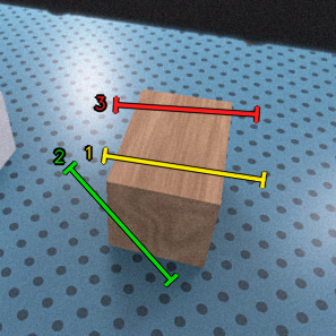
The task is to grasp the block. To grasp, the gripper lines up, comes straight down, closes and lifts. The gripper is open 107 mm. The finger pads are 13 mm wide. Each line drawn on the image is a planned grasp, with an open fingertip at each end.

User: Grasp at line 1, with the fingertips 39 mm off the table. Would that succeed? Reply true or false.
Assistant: true
